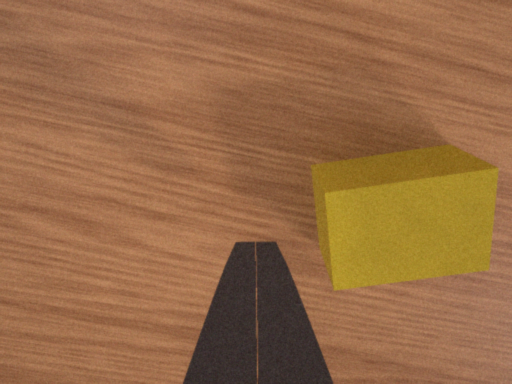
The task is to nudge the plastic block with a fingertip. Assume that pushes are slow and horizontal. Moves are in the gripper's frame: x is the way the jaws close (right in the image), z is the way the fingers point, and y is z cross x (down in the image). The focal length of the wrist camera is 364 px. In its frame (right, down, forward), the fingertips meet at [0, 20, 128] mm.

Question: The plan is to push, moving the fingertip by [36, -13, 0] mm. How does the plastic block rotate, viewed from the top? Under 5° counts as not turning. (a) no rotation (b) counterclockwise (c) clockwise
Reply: c
